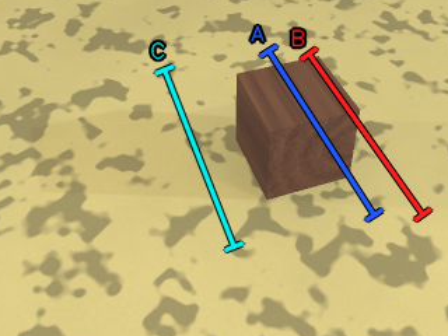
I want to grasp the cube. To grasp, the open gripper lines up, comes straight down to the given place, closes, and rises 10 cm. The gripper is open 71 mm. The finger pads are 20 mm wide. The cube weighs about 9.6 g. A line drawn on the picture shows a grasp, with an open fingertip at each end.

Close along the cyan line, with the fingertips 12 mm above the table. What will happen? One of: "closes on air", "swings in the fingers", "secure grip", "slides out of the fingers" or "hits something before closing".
closes on air
